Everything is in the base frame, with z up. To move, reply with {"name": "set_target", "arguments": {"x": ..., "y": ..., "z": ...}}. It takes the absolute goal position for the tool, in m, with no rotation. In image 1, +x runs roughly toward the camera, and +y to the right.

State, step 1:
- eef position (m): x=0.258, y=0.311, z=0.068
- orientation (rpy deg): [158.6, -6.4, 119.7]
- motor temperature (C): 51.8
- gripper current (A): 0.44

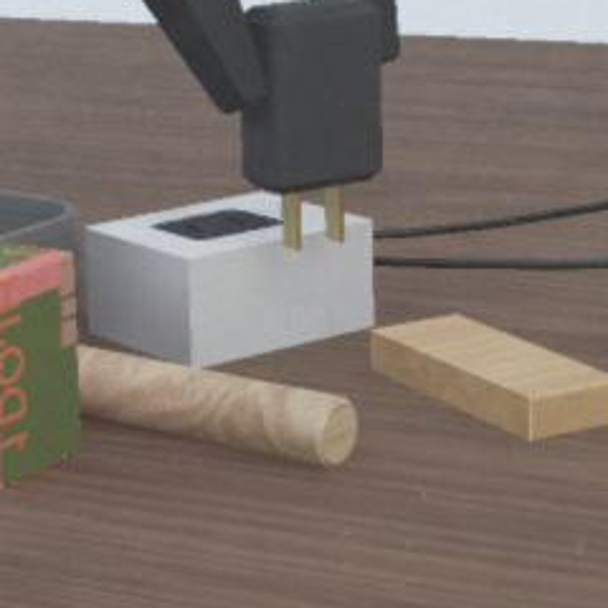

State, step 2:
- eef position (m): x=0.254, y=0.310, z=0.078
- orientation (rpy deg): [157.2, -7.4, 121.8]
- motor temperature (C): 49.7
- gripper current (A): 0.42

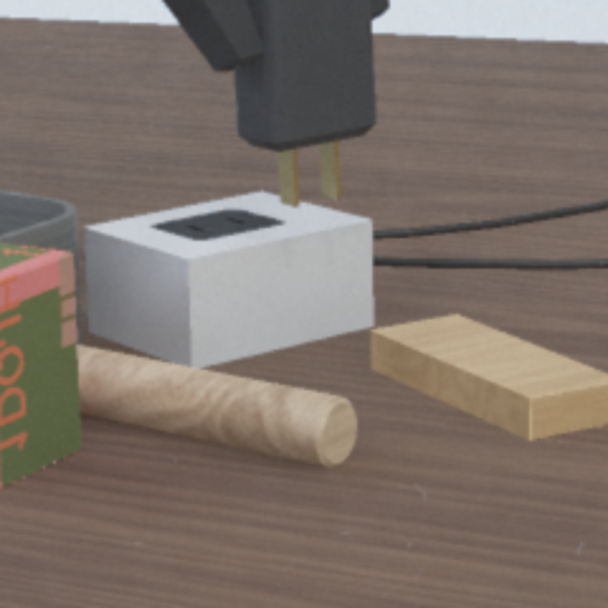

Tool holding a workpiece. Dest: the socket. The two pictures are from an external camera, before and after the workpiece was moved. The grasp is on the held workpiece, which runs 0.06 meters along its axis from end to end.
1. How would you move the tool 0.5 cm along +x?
{"name": "set_target", "arguments": {"x": 0.259, "y": 0.310, "z": 0.078}}
